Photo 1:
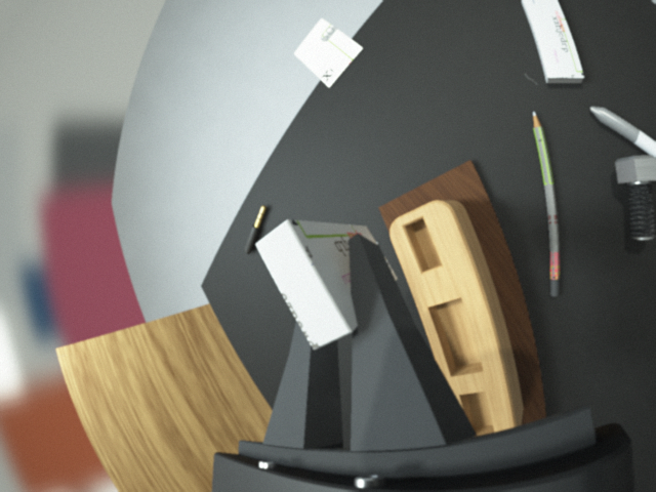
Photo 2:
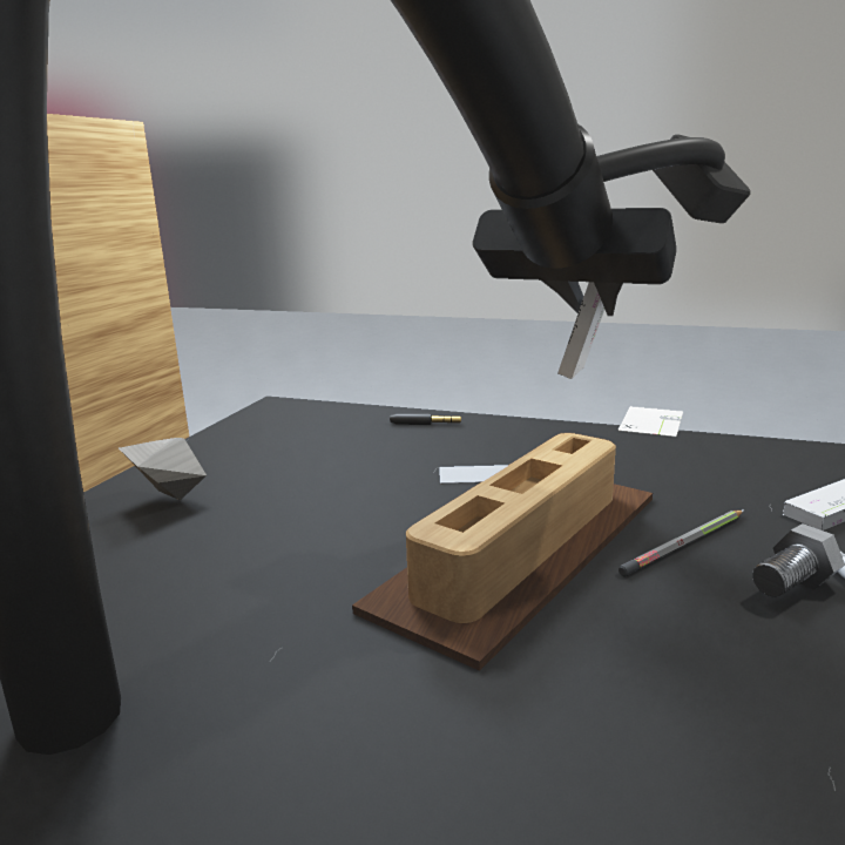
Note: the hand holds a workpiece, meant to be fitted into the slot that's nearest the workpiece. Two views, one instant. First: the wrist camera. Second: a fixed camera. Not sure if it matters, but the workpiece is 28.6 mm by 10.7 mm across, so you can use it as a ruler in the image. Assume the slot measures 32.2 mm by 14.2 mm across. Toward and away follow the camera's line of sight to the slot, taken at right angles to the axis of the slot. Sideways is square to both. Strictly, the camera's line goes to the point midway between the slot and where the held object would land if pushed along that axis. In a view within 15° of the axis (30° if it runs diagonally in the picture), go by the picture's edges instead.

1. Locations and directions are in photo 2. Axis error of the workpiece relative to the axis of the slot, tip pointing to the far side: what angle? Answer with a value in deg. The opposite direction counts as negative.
8

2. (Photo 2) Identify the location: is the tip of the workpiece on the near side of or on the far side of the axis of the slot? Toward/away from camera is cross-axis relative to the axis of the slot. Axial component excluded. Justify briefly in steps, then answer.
Photo 2: tip at [570, 370], slot at [572, 444]
Photo 1: tip at [372, 257], slot at [422, 245]
Let g be the gap along the axis, d the offset away from photo 2's camera, and s the offset to the right in photo 2
s ≈ -3.2 mm
In photo 2 it looks 52.0 mm out along the axis: 0.94 g + 0.35 d = 52.0
In photo 1 it looks -4.9 mm across the axis (down is positive): -0.93 d - 0.38 s = -4.9
Solving: g = 52.9 mm, d = 6.6 mm
Final answer: far side

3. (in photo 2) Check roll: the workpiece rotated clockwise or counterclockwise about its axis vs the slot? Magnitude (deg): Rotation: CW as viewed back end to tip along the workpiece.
9° counterclockwise

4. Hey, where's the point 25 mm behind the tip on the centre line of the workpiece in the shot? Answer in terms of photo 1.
[359, 263]

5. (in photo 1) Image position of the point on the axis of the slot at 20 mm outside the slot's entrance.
[411, 251]

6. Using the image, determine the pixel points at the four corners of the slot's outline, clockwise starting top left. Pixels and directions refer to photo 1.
[403, 226], [422, 217], [441, 265], [422, 272]

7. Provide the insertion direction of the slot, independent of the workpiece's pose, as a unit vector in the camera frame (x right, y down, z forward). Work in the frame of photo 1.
[0.61, -0.15, 0.78]

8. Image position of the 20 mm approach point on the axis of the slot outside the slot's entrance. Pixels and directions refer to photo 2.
[573, 418]

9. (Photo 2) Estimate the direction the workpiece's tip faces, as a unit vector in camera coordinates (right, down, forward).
[-0.21, 0.85, 0.49]

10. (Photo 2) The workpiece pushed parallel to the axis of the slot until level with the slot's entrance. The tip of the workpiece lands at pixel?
[568, 441]

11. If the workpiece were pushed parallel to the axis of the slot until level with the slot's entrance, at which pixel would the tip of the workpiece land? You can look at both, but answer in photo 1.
[412, 242]

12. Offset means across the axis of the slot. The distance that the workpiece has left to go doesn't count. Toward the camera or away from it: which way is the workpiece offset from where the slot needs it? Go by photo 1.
Away

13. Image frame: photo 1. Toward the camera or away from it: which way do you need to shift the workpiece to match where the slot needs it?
Toward
